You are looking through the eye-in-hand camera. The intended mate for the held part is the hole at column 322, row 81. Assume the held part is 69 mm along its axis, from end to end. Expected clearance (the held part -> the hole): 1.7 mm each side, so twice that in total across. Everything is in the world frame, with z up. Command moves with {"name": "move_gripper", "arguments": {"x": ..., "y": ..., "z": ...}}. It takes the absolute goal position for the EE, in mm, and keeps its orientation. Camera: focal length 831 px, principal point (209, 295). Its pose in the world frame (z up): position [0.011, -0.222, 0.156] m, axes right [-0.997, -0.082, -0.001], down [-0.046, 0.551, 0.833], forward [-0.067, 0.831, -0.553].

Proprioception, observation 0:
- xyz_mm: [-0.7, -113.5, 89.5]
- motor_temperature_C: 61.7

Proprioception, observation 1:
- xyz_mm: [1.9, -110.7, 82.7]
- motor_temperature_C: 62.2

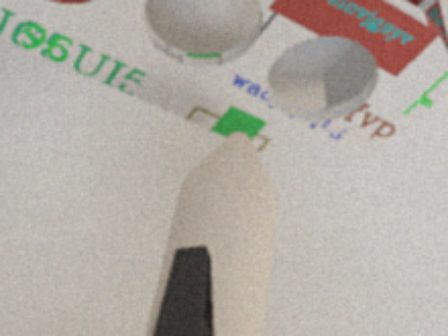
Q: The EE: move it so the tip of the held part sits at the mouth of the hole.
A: {"name": "move_gripper", "arguments": {"x": -13.8, "y": -118.3, "z": 72.6}}
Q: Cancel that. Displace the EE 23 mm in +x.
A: {"name": "move_gripper", "arguments": {"x": 24.9, "y": -110.7, "z": 82.7}}
